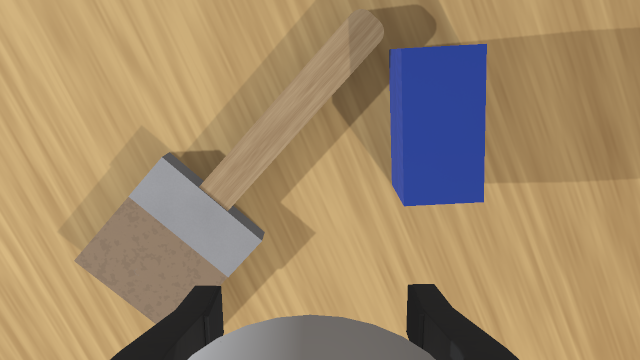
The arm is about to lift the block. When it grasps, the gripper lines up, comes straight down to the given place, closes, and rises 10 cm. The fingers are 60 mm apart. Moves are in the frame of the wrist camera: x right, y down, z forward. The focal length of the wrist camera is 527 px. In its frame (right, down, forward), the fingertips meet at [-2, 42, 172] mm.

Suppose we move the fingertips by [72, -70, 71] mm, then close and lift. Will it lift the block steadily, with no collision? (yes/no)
no

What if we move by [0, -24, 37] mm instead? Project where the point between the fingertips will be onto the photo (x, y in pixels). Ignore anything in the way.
[315, 225]

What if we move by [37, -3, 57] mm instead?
[400, 270]

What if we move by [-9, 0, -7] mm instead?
[285, 314]

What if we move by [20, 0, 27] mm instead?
[368, 291]

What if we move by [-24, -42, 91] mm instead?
[269, 180]
